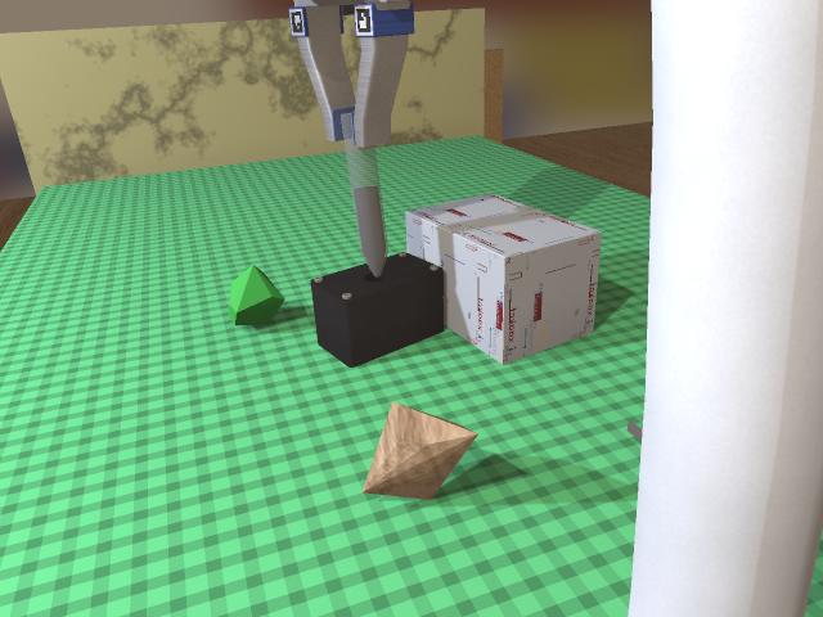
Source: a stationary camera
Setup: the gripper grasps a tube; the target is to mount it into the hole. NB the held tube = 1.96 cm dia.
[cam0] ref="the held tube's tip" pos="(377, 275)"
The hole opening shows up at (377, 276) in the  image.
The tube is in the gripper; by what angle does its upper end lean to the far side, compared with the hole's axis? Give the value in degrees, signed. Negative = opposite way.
5
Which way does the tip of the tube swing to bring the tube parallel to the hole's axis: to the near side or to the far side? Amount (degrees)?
far side, 5 degrees
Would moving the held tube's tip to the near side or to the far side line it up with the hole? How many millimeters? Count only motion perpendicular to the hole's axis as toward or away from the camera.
Hard to tell from this view: probably between 1.0 mm to the near side and 10.0 mm to the far side. A closer look or another angle would help.
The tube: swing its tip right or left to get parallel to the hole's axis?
left
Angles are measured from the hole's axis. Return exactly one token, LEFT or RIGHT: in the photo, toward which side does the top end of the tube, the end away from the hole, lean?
LEFT
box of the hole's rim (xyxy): [363, 271, 391, 282]
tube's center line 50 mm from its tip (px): (368, 206)
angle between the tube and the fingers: 6 degrees
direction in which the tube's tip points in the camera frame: [0.11, 0.93, 0.35]
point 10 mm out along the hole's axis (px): (376, 263)
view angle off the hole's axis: 68 degrees
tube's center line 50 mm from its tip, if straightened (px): (372, 207)
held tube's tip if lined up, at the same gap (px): (377, 272)
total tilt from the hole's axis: 6 degrees
